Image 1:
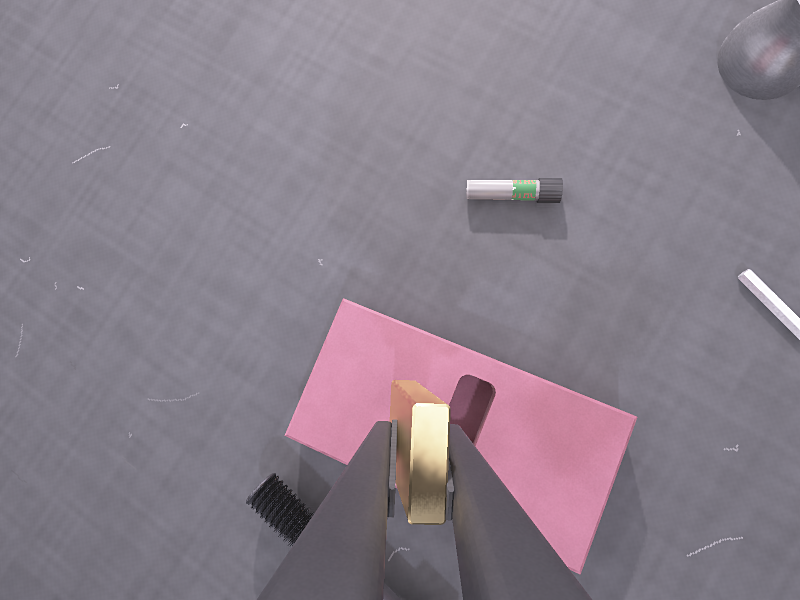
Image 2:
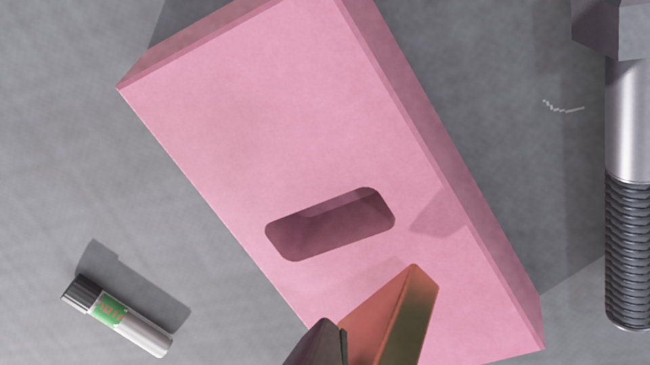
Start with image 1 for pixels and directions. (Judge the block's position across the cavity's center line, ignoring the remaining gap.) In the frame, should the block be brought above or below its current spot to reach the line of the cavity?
Below
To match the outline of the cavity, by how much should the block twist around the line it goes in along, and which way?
Clockwise, 20°.
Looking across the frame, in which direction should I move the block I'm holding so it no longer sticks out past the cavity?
To the right.
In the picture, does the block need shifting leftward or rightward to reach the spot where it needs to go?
It needs shifting rightward.
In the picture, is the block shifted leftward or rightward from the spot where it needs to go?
It's shifted leftward.
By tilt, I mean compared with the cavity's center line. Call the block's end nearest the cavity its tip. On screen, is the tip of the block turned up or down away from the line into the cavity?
up
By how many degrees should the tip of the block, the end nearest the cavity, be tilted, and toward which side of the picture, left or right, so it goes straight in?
13° to the right
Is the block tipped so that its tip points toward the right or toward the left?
Its tip points toward the left.
